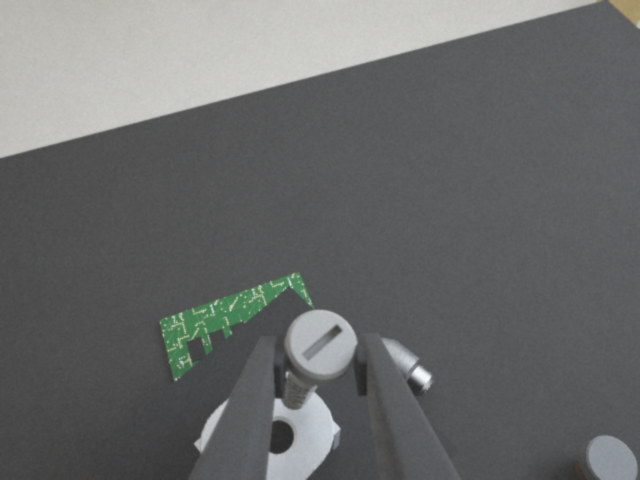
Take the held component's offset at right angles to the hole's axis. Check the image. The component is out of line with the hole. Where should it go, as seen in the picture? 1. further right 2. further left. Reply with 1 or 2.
2
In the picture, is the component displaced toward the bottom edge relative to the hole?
No
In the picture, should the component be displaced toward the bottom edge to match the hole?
Yes
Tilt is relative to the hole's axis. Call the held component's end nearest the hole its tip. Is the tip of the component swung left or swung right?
It's swung left.
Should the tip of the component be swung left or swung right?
It should be swung right.
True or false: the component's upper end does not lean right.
false
